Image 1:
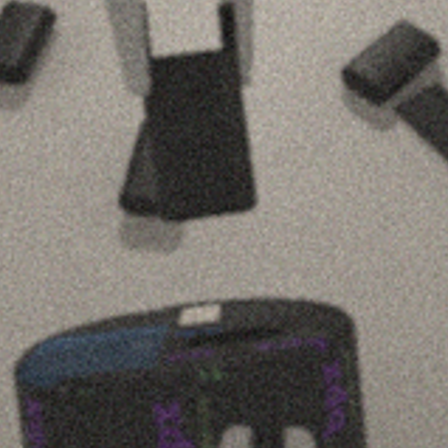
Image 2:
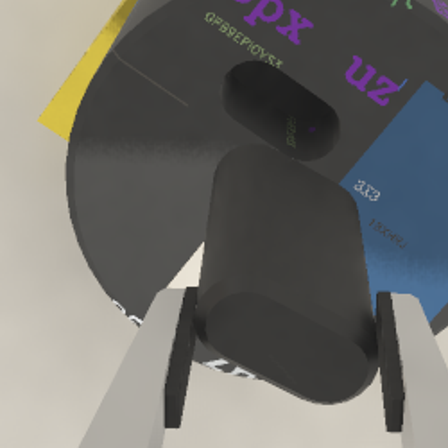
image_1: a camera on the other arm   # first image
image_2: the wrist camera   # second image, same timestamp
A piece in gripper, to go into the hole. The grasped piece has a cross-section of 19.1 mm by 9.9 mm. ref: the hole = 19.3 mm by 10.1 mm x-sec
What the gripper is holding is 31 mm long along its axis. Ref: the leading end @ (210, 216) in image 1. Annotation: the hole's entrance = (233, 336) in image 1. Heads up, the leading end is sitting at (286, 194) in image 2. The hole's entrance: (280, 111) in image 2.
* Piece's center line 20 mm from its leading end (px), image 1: (195, 112)
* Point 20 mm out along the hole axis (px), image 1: (222, 233)
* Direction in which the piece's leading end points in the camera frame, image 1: [0.13, 0.99, 0.07]
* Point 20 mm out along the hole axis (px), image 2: (276, 170)
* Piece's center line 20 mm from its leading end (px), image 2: (287, 283)
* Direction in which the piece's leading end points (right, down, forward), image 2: [-0.06, -0.31, 0.95]
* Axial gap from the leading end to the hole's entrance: 23.6 mm
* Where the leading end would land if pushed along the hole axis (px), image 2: (289, 121)
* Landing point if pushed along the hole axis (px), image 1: (223, 337)
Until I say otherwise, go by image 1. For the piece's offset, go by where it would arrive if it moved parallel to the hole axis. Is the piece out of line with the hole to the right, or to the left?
left
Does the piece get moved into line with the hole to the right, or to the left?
right
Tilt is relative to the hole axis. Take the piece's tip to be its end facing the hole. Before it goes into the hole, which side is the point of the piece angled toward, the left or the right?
It's angled toward the right.
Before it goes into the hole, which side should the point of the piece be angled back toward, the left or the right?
It should be angled back toward the left.
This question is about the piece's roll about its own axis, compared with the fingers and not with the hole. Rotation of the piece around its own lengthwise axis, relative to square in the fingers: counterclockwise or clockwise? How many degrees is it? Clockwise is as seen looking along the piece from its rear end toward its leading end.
30 degrees clockwise
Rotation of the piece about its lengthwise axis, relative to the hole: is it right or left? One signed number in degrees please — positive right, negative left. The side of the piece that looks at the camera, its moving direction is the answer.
5
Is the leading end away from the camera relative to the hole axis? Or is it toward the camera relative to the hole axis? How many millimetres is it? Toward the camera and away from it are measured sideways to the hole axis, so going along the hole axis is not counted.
0.5 mm away
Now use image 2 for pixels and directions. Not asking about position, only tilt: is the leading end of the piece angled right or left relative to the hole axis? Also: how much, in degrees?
1 degree left
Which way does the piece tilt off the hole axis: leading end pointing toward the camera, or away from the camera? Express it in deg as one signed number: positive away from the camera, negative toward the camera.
-1
